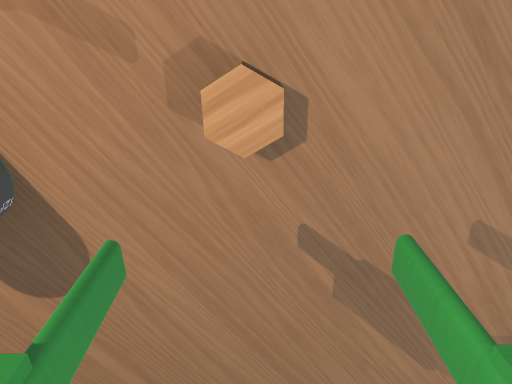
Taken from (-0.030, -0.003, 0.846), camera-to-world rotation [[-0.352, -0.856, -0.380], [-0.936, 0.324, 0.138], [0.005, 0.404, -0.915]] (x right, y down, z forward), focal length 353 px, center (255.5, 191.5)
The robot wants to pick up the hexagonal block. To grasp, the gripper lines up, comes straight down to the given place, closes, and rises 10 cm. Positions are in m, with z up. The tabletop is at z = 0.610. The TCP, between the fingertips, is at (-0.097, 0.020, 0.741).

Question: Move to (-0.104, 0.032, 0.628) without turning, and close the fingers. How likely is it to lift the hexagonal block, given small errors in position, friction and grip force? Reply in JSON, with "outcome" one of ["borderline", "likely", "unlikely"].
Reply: {"outcome": "unlikely"}

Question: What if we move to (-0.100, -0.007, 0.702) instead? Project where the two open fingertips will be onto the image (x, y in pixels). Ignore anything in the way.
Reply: (211, 195) and (422, 191)

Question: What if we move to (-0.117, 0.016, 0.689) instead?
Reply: (186, 227) and (371, 223)

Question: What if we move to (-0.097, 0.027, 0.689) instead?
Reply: (148, 201) and (340, 197)

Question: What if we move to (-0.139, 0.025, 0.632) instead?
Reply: (203, 216) and (340, 213)
